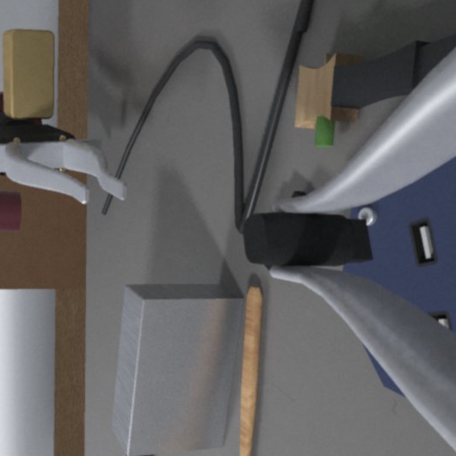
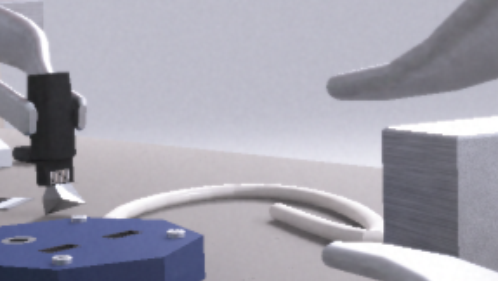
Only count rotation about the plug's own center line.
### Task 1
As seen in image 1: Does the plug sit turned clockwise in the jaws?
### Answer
no
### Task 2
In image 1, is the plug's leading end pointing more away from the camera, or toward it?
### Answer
away
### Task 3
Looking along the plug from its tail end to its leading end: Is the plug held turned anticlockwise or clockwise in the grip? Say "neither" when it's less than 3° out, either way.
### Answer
anticlockwise
